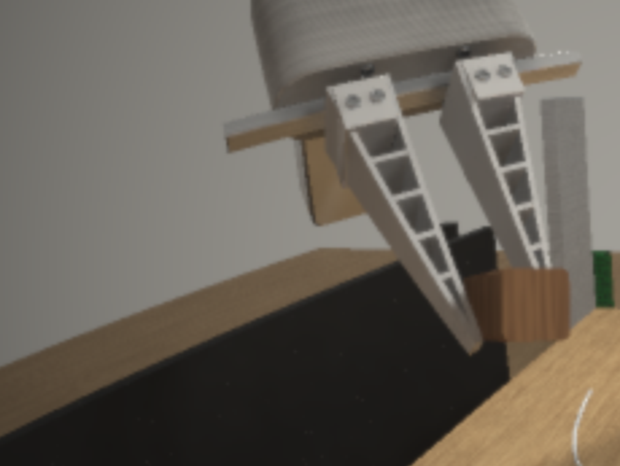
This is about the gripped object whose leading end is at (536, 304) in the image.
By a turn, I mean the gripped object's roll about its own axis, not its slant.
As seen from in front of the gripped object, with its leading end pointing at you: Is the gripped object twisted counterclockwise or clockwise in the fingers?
clockwise
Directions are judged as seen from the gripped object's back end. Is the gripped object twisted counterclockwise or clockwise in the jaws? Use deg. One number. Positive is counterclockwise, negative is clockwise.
18
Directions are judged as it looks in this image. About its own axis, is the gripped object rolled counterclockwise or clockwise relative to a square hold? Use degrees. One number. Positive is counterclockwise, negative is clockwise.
-18
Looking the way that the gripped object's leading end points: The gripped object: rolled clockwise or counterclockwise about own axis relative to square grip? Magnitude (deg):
counterclockwise, 18°
